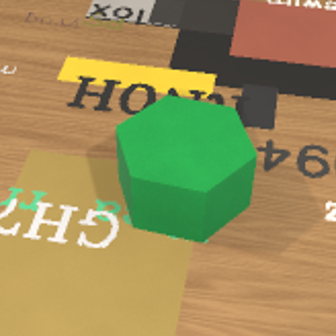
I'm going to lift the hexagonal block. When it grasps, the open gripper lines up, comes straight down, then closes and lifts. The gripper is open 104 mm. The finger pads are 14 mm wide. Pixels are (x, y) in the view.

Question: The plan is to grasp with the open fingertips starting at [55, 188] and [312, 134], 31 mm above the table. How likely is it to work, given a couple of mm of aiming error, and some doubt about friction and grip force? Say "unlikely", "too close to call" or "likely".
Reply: too close to call
